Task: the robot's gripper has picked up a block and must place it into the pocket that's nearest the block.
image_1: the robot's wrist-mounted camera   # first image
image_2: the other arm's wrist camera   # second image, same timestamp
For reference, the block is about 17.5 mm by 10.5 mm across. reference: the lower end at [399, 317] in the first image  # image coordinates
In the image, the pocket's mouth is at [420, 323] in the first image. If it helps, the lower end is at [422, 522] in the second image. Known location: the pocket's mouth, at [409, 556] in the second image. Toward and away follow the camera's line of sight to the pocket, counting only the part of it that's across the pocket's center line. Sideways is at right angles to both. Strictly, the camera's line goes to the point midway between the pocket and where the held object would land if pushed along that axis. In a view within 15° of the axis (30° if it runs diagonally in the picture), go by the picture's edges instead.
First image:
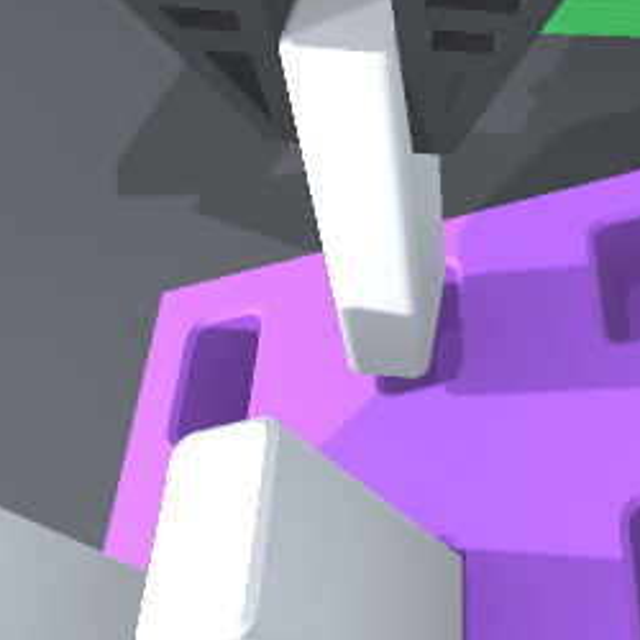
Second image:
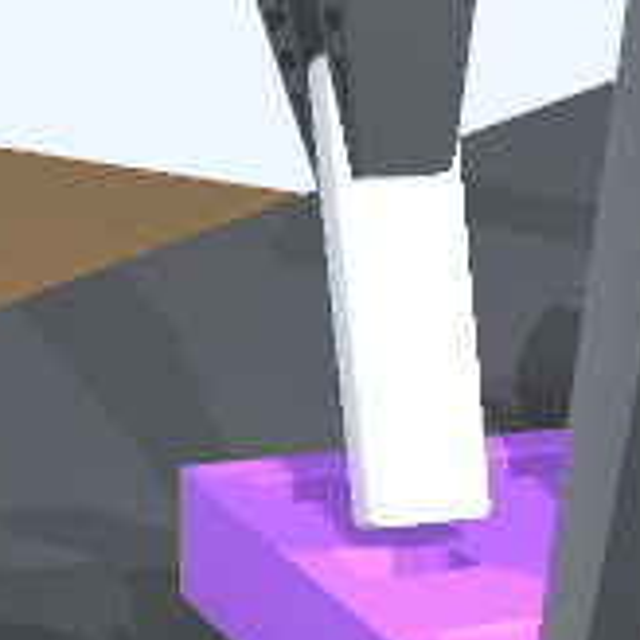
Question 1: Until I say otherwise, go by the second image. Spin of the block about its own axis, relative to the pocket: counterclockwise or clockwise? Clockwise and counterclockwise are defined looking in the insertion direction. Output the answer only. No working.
clockwise
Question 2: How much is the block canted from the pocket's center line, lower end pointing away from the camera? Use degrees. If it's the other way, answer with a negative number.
-18
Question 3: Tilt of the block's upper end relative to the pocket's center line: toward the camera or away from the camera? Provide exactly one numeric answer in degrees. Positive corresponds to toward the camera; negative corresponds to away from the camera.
-18
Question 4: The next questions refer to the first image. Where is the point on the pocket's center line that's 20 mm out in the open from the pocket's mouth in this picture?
[356, 253]
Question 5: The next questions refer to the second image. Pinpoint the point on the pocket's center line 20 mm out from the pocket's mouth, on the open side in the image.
[418, 416]
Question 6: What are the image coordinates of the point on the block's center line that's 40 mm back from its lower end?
[393, 220]
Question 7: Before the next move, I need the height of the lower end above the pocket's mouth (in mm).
5 mm
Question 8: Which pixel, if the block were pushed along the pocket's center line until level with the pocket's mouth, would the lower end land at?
[420, 557]
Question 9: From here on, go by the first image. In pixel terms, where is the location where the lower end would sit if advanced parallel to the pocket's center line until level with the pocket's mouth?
[414, 333]
